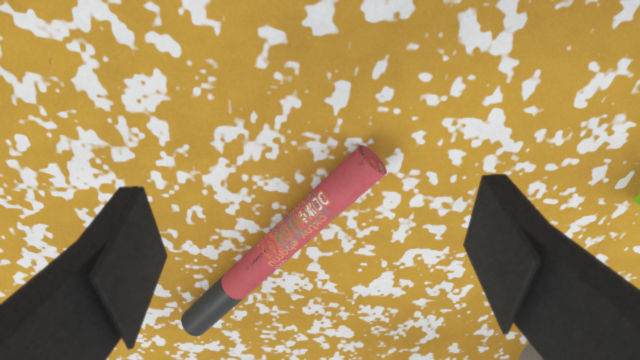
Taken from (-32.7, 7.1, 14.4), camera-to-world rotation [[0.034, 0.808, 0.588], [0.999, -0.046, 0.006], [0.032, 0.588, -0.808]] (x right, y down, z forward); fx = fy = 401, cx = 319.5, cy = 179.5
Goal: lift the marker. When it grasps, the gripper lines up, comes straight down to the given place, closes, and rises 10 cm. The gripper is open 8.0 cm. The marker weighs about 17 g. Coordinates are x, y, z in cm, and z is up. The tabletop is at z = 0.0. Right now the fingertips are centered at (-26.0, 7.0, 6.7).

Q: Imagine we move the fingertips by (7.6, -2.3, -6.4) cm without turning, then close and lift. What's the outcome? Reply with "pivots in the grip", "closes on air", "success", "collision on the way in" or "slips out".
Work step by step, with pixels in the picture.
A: Open fingertips: (190, 252) and (352, 246)
Their height above the table: 0.4 cm
Way in: clear.
The fingers overlap it by 1.3 cm from their tips.
Width at the pads: 4.0 cm
Once gripped, the pads press on it head-on.
Weight: about 17 g
Center of mass: (269, 253), 0.2 cm horizontally from the middle of where it's gripped
The pads can hold that.
Answer: success
